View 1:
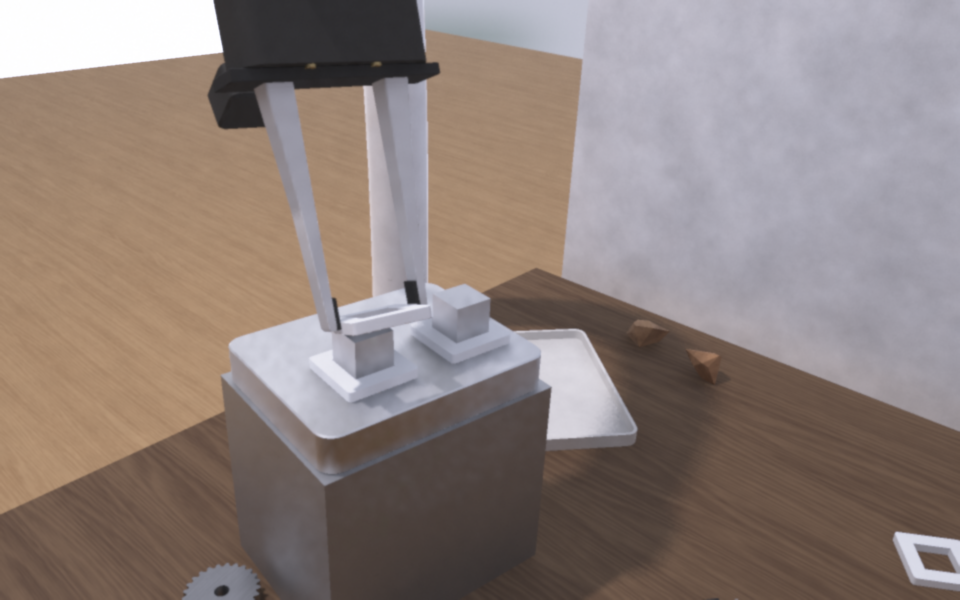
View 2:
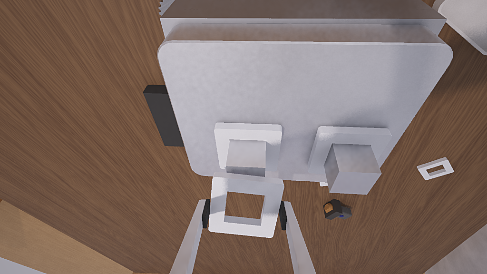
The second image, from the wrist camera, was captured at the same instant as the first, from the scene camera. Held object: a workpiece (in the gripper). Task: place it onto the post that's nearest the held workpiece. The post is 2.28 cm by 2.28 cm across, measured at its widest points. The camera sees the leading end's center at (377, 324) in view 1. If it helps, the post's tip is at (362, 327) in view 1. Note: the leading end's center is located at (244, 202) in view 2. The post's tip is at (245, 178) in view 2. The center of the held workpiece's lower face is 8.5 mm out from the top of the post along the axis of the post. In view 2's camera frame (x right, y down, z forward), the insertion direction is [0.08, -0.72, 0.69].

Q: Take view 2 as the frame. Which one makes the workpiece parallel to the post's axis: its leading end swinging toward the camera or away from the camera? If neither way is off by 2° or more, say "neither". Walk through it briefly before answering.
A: If it were straight, the workpiece would be seen about 62° from end-on
It's seen about 39° from end-on
Its back end leans 62 - 39 = 23° toward the camera, so its leading end points away from the camera
=> toward
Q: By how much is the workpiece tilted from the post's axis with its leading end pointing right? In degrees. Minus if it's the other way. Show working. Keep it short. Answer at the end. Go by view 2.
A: Leading end at (244, 202)
10 mm back along its center line: (244, 213)
If it were straight, that would be at (243, 218)
The difference has a component of 0.6 px right
At about 1.68 px/mm, that's 0.6 / 1.68 = 0.4 mm
Its back end leans asin(0.4 / 10) = 2° that way, so its leading end points left
=> -2
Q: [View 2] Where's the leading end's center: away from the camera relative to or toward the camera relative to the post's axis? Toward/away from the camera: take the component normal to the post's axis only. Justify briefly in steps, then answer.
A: View 2: leading end at (244, 202), post at (245, 178)
View 1: leading end at (377, 324), post at (362, 327)
Let g be the gap along the axis, d the offset away from view 2's camera, and s the offset to the right in view 2
s ≈ 0.5 mm
In view 2 it looks 15.3 mm out along the axis: 0.83 g + 0.55 d = 15.3
In view 1 it looks 1.2 mm out along the axis: 0.88 g - 0.43 d + 0.22 s = 1.2
Solving: g = 8.5 mm, d = 14.9 mm
=> away
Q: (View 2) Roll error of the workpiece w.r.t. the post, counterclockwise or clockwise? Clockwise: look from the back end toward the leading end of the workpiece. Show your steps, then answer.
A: Across its leading end, its midline runs from (211, 199) to (277, 206)
Matched to the post, that would run from (211, 202) to (277, 203)
So it's rolled about 7° clockwise
=> clockwise
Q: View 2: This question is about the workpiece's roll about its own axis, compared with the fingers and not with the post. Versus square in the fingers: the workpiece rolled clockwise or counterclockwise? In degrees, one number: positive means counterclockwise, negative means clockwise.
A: -6
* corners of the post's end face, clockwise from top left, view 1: (331, 324), (369, 313), (393, 330), (354, 343)
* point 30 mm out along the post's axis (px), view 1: (361, 274)
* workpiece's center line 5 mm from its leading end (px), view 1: (375, 314)
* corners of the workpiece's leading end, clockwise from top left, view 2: (213, 171), (283, 178), (271, 231), (209, 224)
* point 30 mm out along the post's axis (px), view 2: (241, 226)
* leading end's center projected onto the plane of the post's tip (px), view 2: (245, 190)
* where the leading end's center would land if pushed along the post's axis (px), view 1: (377, 339)
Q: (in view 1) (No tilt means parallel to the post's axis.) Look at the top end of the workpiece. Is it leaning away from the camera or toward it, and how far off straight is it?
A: Away from the camera, 22 degrees
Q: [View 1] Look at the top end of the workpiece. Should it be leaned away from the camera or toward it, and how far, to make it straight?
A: Toward the camera, 22 degrees
